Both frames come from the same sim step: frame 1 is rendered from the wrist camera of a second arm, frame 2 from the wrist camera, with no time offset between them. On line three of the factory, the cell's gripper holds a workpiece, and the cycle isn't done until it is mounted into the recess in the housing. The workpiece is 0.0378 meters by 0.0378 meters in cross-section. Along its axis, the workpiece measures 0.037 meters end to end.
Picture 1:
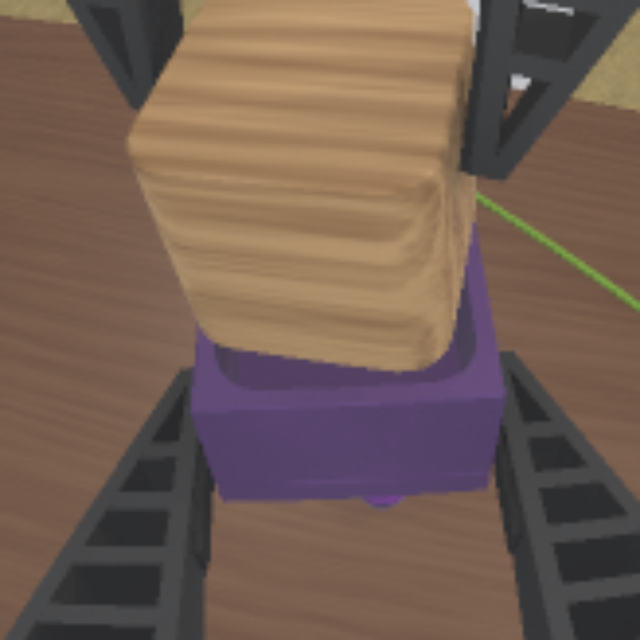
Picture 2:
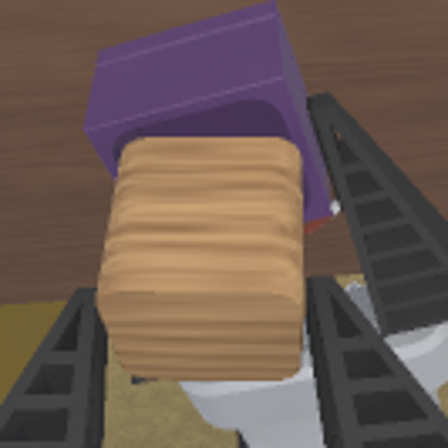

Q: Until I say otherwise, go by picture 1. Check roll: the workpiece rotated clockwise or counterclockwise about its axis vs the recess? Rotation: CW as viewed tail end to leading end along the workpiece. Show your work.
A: Across its leading end, its midline runs from (228, 243) to (461, 270)
Matched to the recess, that would run from (223, 268) to (461, 244)
So it's rolled about 15° clockwise
Final answer: clockwise
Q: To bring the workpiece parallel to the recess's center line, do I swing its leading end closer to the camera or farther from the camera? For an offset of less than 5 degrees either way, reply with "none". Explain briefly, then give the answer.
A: If it were straight, the workpiece would be seen about 42° from end-on
It's seen about 39° from end-on
Its tail end leans 42 - 39 = 3° closer to the camera, so its leading end points farther from the camera
Final answer: none
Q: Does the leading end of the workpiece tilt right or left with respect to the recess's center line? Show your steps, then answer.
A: Leading end at (341, 256)
30 mm back along its center line: (313, 110)
If it were straight, that would be at (332, 100)
The difference has a component of 19.0 px left
At about 7.83 px/mm, that's 19.0 / 7.83 = 2.4 mm
Its tail end leans asin(2.4 / 30) = 5° that way, so its leading end points right
Final answer: right
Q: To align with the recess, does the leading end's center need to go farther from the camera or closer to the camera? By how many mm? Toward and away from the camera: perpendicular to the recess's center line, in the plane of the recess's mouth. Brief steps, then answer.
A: Picture 1: leading end at (341, 256), recess at (342, 283)
Picture 2: leading end at (214, 193), recess at (215, 176)
Let g be the gap along the axis, d the offset away from picture 1's camera, and s the offset to the right in picture 1
s ≈ 0.0 mm
In picture 1 it looks 4.0 mm out along the axis: 0.65 g + 0.76 d = 4.0
In picture 2 it looks 3.8 mm out along the axis: 0.71 g - 0.66 d - 0.24 s = 3.8
Solving: g = 5.7 mm, d = 0.4 mm
Final answer: closer, 0.4 mm
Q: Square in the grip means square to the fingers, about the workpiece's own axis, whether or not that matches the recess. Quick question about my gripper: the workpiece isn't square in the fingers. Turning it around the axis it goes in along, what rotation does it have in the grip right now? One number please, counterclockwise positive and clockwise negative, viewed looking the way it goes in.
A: 3°
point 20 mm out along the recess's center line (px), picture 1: (337, 190)
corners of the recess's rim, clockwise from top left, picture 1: (227, 201), (452, 191), (482, 379), (211, 391)
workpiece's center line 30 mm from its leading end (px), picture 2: (206, 310)
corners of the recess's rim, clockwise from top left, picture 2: (101, 137), (273, 91), (318, 211), (166, 245)
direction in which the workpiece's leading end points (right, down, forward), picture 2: [0.04, -0.75, 0.66]
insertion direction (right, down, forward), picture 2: [-0.02, -0.69, 0.72]
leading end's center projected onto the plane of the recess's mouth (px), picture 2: (214, 175)
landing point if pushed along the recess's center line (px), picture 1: (342, 281)
